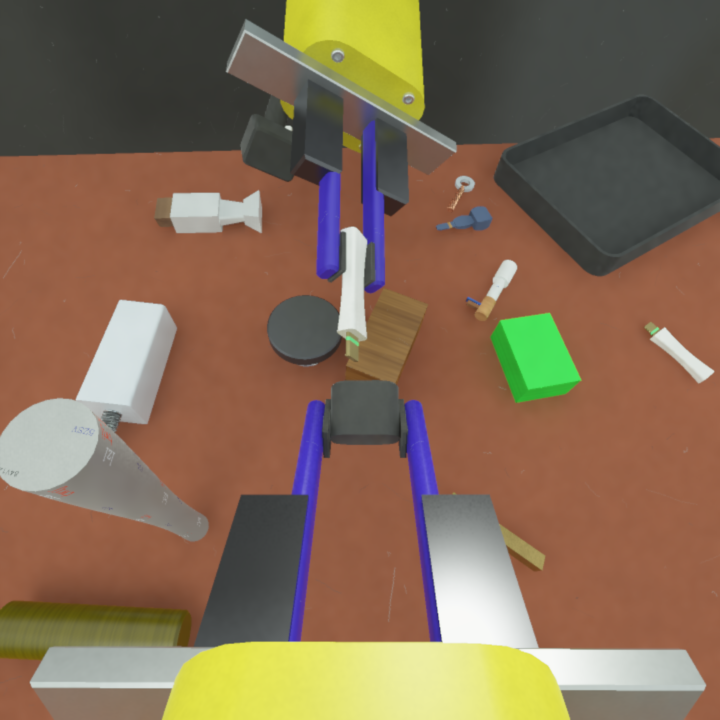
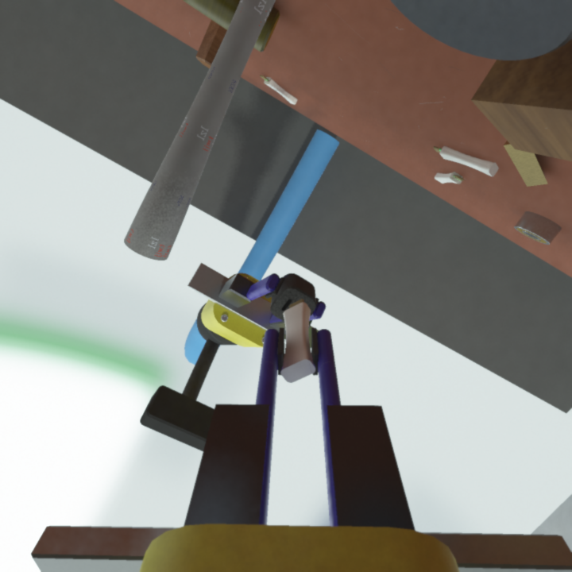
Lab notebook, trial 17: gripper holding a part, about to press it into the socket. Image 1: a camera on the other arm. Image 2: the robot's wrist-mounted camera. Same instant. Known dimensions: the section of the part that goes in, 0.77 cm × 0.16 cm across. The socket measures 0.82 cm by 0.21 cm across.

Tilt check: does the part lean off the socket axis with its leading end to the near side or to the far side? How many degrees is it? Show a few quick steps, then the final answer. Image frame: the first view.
Leading end at (352, 359)
30 mm back along its center line: (353, 280)
If it were straight, that would be at (352, 280)
The difference has a component of 0.5 px to the far side
At about 1.32 px/mm, that's 0.5 / 1.32 = 0.4 mm
Its back end leans asin(0.4 / 30) = 1° that way, so its leading end points to the near side
Final answer: Near side, 1°
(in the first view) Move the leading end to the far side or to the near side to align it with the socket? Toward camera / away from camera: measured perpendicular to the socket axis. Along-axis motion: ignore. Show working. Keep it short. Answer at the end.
The first view: leading end at (352, 359), socket at (353, 388)
The second view: leading end at (296, 303), socket at (286, 305)
Let g be the gap along the axis, d the offset away from the first view's camera, and s the offset to the right in the first view
s ≈ -0.4 mm
In the first view it looks 9.9 mm out along the axis: 0.97 g - 0.26 d = 9.9
In the second view it looks -1.2 mm out along the axis: 0.51 g - 0.75 d + 0.42 s = -1.2
Solving: g = 12.9 mm, d = 10.2 mm
Final answer: Near side
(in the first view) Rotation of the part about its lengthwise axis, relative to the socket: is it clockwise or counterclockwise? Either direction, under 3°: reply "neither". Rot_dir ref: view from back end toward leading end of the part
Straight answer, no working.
Clockwise
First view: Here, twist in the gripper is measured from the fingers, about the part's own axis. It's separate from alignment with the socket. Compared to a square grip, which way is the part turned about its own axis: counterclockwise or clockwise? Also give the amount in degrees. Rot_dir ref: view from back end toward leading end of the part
Counterclockwise, 30°
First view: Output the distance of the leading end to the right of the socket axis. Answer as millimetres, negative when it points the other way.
-0.4
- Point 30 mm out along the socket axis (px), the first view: (353, 300)
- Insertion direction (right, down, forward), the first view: [0.00, 0.95, -0.31]
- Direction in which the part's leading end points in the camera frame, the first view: [-0.01, 0.94, -0.33]
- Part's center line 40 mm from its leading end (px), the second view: (297, 356)
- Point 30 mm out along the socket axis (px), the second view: (284, 339)
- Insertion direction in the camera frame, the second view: [0.03, -0.46, 0.89]
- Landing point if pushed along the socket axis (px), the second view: (296, 290)
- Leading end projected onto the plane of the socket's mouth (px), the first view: (351, 395)
